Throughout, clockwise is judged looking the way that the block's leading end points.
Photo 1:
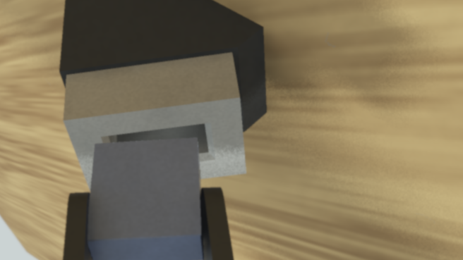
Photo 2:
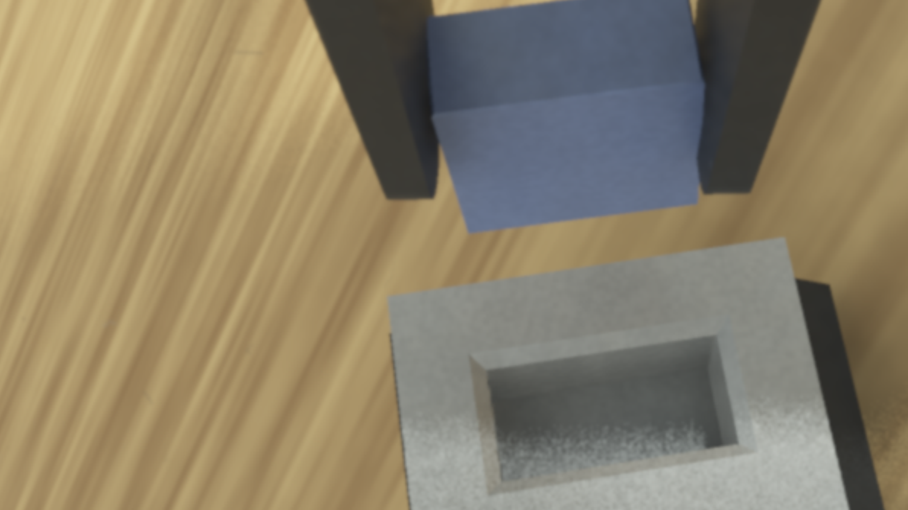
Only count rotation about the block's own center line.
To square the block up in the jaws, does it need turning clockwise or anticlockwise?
Clockwise
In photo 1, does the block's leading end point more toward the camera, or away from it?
Away
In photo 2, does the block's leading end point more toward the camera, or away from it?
Away
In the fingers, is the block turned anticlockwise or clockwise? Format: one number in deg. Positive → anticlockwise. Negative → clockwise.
5.6
